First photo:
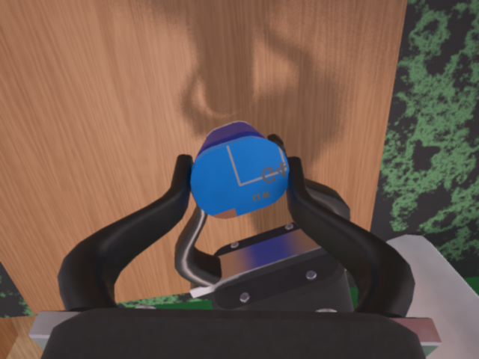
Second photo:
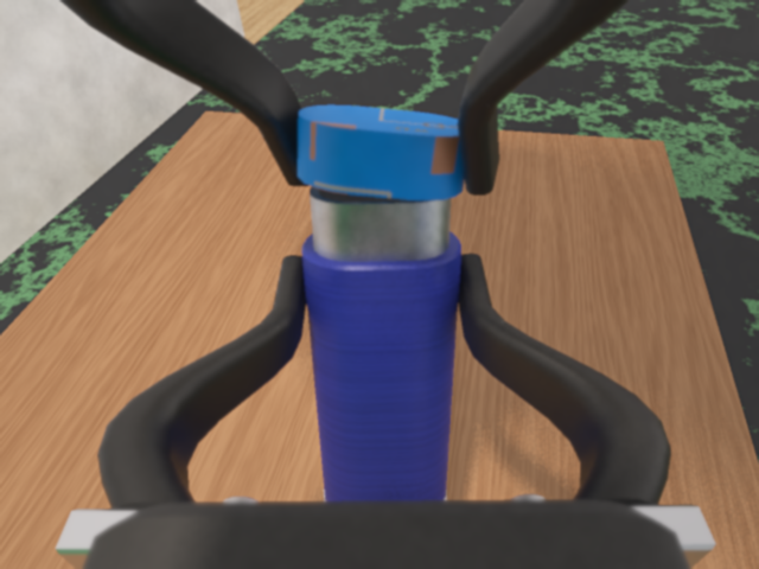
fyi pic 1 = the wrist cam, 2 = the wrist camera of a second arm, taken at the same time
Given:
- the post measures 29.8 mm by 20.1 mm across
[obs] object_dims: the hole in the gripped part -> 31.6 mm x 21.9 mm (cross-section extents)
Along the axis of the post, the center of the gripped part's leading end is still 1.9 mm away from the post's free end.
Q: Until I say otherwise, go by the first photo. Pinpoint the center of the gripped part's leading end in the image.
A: [236, 173]

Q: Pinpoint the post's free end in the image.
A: [236, 172]

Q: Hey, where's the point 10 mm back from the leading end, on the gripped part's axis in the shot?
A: [240, 177]

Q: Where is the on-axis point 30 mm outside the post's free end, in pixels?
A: [239, 192]

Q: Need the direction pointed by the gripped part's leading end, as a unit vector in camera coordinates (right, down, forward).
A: [-0.14, -0.19, 0.97]

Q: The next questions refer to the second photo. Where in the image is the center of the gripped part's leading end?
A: [380, 179]

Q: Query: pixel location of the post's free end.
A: [380, 188]

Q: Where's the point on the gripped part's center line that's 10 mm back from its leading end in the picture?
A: [385, 130]

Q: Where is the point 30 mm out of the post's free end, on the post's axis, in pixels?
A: [378, 29]

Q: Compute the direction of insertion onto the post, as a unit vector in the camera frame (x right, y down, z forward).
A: [0.02, 0.88, 0.47]

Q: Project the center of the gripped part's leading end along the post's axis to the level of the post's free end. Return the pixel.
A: [380, 188]

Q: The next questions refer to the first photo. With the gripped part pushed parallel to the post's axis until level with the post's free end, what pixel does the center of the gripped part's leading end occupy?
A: [236, 172]

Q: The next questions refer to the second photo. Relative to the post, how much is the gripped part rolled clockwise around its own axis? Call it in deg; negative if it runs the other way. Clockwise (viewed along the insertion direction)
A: +2.7

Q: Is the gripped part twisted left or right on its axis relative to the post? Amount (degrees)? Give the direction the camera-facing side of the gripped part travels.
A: 2.7° left

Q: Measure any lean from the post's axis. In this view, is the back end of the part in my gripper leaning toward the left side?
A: No

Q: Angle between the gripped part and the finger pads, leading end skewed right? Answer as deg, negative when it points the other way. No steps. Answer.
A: -8.1

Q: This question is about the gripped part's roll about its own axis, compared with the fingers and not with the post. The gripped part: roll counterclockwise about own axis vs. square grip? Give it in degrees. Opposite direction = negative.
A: +18.5

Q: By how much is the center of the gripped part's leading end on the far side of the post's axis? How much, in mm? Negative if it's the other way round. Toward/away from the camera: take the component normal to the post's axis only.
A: 0.0

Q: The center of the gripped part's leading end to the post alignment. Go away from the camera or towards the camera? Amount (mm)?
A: 0.0 mm

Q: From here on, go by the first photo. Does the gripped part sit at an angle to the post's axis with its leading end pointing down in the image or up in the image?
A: down

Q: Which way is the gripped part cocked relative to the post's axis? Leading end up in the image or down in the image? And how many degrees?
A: 2.0° down
